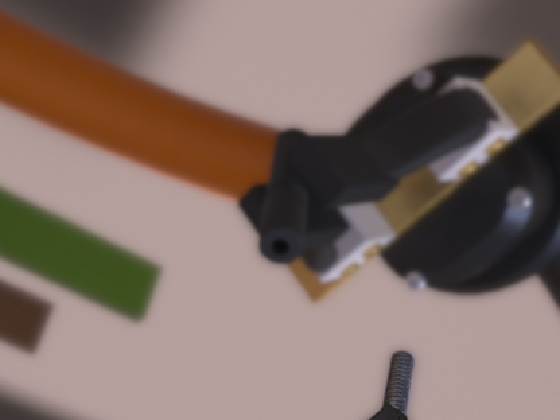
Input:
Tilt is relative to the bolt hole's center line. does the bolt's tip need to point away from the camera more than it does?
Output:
yes

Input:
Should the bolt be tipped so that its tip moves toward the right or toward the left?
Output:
Its tip should move toward the left.

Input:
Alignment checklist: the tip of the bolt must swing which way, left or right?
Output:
left

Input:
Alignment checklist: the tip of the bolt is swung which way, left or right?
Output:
right

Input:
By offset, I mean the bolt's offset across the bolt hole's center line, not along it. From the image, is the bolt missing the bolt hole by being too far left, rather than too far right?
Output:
No

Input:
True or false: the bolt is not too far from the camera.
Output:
True

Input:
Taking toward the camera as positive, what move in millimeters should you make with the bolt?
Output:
-20 mm
